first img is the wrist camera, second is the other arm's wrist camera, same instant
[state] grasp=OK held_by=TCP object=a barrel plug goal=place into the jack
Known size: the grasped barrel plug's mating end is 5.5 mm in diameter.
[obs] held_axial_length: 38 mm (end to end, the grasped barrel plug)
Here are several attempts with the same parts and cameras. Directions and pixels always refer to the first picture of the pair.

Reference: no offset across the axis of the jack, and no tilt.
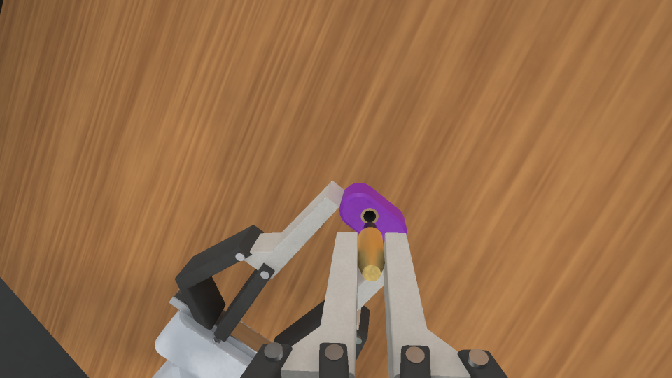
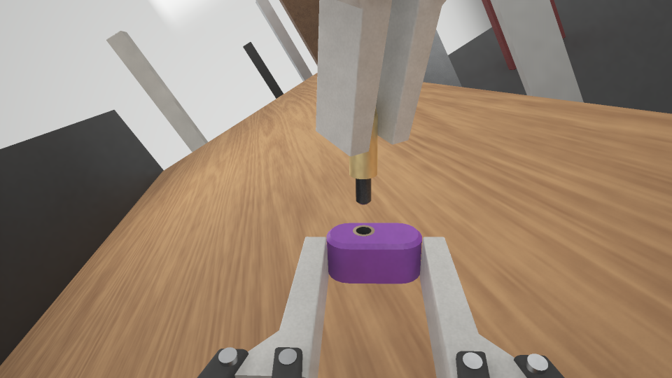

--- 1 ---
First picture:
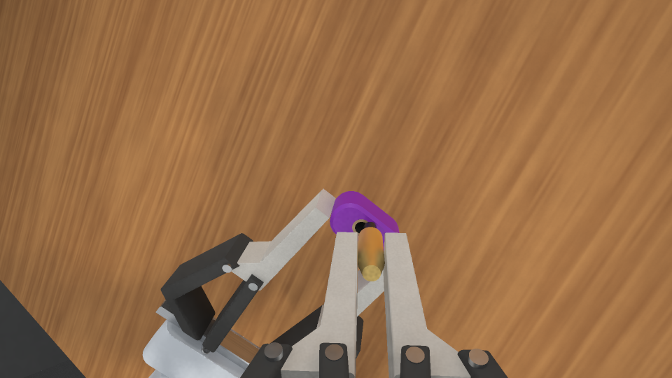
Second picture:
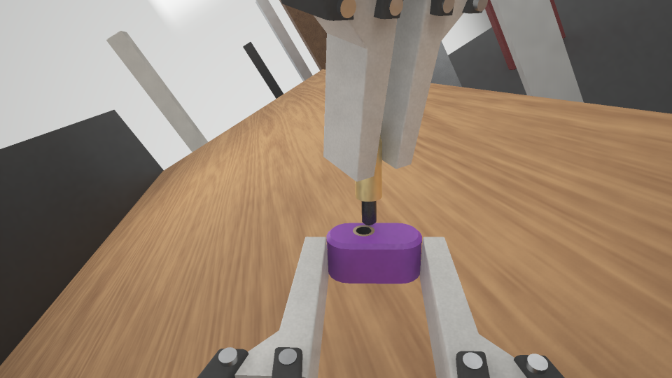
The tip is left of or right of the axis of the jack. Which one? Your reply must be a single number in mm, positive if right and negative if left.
3.7

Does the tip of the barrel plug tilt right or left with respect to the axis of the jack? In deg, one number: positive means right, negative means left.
-0.3

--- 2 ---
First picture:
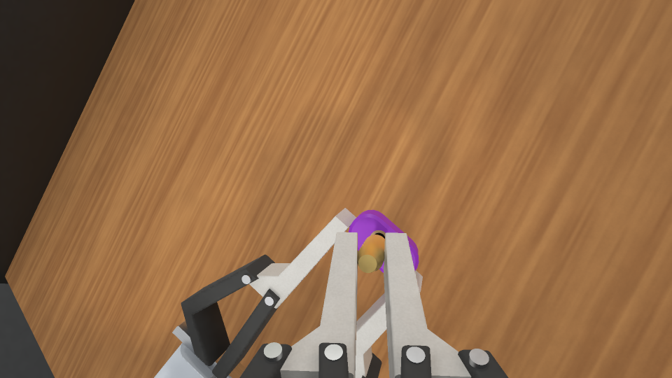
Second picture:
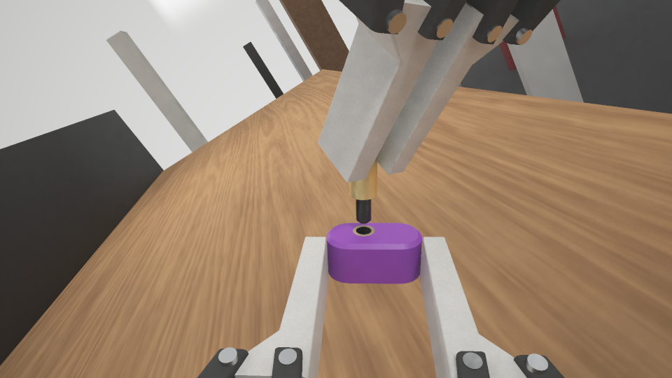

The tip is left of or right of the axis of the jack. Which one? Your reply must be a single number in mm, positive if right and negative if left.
0.0

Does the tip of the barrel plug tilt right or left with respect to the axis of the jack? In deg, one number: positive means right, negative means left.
0.6
